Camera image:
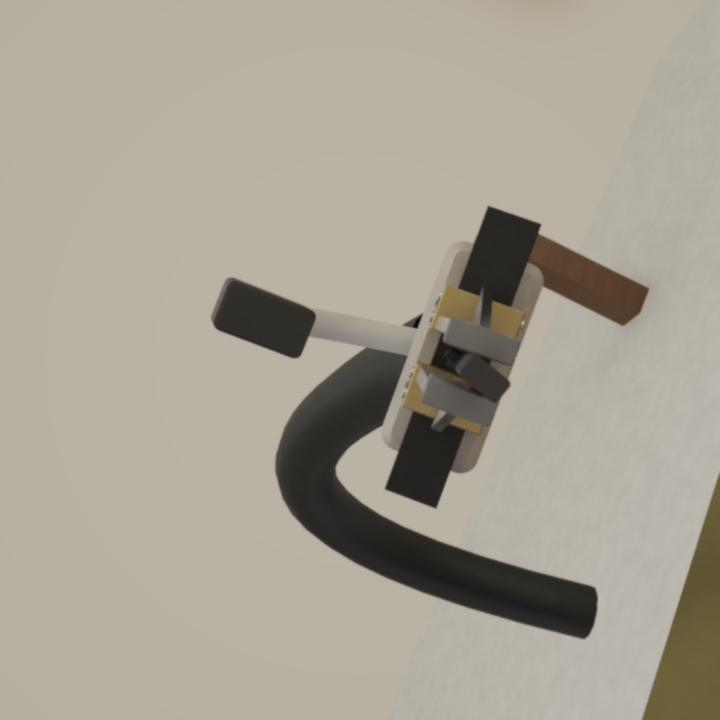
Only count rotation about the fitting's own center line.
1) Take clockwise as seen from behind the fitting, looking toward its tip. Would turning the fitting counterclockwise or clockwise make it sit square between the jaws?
clockwise
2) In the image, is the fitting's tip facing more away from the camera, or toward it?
toward
